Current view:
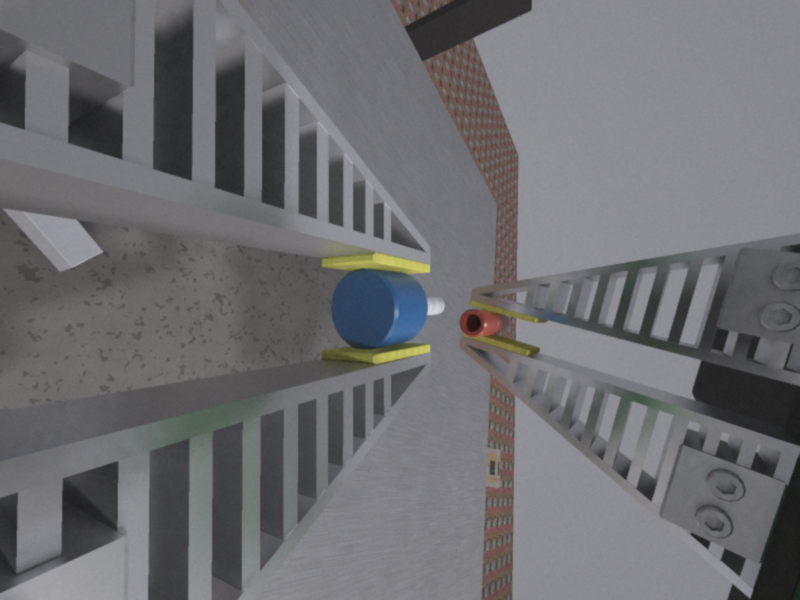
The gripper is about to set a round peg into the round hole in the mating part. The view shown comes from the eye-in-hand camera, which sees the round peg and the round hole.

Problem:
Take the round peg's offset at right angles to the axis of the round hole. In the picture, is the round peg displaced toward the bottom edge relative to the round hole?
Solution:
No

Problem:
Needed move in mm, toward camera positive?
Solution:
6 mm

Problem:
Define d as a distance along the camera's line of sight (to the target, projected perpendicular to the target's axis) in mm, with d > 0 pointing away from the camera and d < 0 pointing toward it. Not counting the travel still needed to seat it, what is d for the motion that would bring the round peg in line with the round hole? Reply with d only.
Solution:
-6

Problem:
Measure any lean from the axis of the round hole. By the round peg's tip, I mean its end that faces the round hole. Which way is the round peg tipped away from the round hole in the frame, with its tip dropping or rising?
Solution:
rising

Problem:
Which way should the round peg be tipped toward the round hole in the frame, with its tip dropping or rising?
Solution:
dropping

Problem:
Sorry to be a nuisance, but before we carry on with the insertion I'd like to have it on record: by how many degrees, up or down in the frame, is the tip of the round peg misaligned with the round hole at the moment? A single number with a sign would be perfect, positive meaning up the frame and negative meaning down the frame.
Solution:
+3°
